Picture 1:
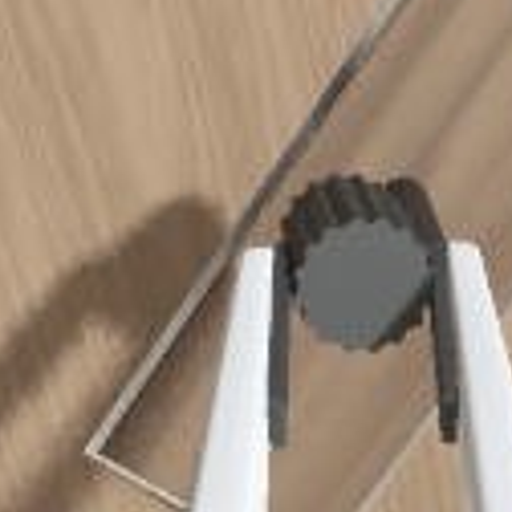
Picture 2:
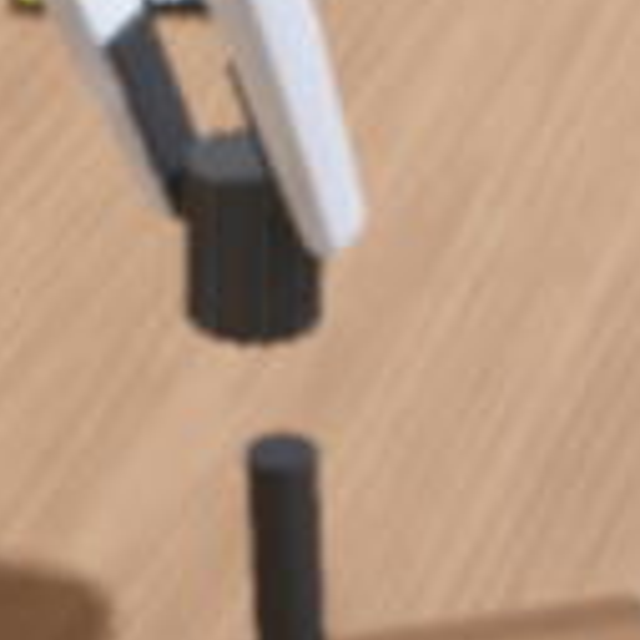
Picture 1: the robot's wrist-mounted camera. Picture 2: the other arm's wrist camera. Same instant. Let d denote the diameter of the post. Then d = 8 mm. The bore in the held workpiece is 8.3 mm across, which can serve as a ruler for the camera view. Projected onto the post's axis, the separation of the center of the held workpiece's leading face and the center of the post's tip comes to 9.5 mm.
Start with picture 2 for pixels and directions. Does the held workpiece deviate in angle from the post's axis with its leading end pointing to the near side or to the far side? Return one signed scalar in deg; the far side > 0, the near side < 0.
3
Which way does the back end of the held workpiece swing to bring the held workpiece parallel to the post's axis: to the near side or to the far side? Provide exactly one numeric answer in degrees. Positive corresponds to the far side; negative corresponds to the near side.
3
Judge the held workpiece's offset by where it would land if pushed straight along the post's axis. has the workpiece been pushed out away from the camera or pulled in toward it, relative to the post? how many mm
pushed out away from the camera, 14.2 mm
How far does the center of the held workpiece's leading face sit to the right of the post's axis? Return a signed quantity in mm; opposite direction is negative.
-2.5
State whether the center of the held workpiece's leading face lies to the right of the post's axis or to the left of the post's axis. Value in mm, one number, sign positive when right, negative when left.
-2.5
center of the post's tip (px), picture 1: [427, 278]
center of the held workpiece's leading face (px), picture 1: [343, 234]
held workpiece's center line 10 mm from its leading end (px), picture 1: [353, 259]
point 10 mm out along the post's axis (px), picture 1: [436, 303]
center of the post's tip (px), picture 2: [281, 450]
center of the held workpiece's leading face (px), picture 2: [252, 313]
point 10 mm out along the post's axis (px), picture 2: [278, 368]
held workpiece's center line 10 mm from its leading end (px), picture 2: [253, 235]
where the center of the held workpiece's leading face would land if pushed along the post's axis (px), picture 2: [256, 387]
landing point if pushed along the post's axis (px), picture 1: [339, 212]
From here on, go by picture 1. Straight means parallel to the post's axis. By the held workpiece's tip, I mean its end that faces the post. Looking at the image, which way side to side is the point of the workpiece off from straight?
Left
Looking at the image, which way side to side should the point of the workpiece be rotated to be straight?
Right
